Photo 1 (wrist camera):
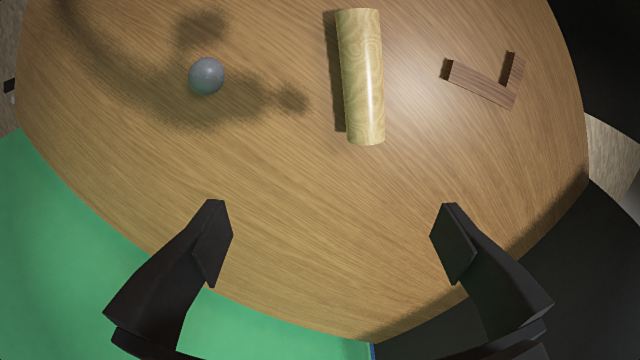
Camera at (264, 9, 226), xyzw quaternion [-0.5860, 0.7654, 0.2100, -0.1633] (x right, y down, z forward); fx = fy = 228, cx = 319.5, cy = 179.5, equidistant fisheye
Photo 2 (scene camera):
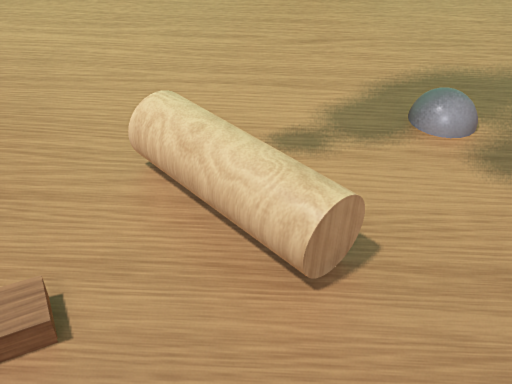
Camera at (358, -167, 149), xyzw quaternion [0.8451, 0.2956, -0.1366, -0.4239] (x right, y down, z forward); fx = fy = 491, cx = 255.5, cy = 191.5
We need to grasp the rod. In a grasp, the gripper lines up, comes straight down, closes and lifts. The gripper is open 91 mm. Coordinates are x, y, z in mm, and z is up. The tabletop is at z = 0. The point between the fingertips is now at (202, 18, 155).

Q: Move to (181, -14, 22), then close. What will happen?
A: It's held firmly, and lifts cleanly.

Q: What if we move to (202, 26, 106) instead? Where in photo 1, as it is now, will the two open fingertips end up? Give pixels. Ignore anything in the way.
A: (243, 168) and (390, 171)

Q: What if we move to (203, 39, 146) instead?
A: (200, 210) and (387, 216)

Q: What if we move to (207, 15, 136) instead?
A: (242, 183) and (425, 186)

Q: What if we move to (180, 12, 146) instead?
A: (265, 236) and (436, 234)

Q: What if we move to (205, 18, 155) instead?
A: (226, 212) and (435, 214)

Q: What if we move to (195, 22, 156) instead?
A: (230, 231) and (427, 233)

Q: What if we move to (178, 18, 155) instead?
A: (252, 253) and (431, 251)

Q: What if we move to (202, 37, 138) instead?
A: (210, 202) and (387, 206)
